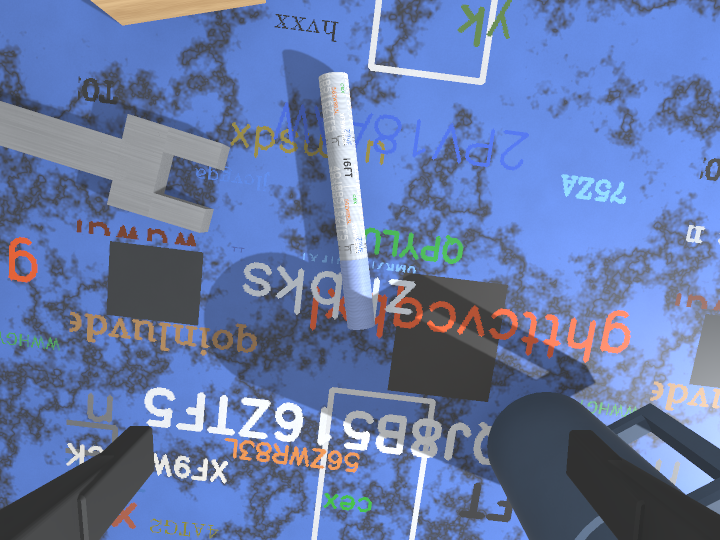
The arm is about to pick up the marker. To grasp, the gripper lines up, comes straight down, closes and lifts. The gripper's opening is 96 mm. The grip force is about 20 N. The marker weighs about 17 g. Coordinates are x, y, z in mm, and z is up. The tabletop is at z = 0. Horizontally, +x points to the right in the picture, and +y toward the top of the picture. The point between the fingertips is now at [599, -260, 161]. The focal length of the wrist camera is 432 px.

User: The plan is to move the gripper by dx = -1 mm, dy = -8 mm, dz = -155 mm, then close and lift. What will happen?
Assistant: It's held firmly, and lifts cleanly.

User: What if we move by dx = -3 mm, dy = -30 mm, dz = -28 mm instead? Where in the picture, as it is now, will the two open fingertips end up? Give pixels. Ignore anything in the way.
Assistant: [193, 491] and [506, 493]

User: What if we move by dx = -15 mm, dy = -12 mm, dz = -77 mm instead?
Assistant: [208, 373] and [440, 376]

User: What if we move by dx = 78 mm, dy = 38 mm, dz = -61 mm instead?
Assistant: [442, 258] and [707, 260]
